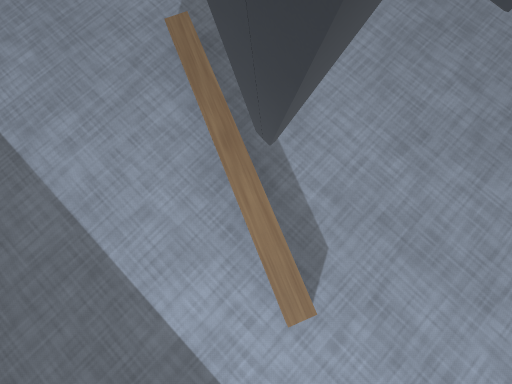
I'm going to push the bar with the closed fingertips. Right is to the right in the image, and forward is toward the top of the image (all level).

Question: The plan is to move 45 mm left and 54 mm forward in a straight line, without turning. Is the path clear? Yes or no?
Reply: Yes
